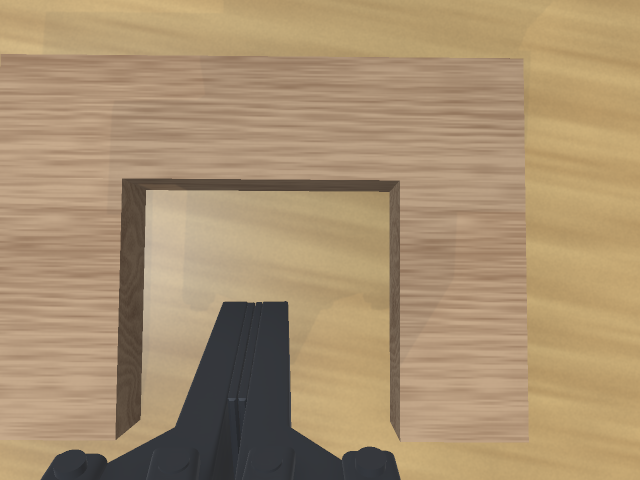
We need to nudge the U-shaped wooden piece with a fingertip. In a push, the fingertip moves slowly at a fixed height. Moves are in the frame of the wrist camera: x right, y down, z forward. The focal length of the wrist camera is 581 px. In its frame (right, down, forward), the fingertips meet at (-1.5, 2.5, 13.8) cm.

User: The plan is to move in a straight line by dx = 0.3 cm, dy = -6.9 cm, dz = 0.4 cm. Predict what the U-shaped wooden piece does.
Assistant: It slides along with almost no turn.

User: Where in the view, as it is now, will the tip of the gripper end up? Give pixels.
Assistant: (273, 59)

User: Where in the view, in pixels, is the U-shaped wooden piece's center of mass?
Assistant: (264, 214)
